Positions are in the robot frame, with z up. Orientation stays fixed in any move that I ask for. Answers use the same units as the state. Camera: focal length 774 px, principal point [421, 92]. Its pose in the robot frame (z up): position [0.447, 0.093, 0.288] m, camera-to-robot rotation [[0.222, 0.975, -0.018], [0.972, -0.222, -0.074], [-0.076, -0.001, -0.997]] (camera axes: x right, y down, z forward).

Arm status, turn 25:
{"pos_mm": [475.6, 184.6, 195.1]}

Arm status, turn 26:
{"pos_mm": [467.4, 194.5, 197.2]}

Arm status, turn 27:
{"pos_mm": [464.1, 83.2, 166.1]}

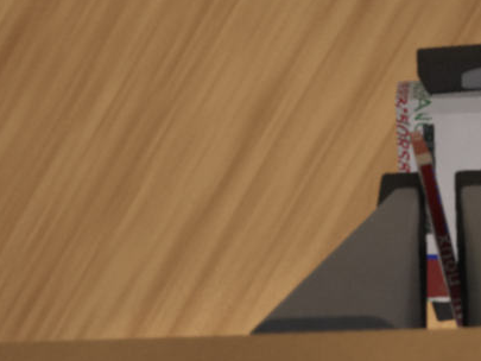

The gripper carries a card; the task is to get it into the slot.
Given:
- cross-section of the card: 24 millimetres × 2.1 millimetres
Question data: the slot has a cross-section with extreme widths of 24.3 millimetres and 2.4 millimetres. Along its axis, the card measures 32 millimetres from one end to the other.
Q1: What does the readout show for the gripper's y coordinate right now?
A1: 83.2 mm
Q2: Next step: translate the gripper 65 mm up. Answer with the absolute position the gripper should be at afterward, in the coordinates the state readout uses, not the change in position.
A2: [464.1, 83.2, 231.1]
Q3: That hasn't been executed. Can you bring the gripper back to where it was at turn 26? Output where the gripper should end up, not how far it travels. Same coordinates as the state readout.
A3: [467.4, 194.5, 197.2]
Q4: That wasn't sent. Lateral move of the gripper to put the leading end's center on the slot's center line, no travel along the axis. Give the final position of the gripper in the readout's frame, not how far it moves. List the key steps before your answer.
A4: Now at [464.1, 83.2, 166.1]
Move by [4.5, -0.8, -1.4]
x: 464.1 + 4.5 = 468.6
y: 83.2 - 0.8 = 82.4
z: 166.1 - 1.4 = 164.7
Answer: [468.6, 82.4, 164.7]
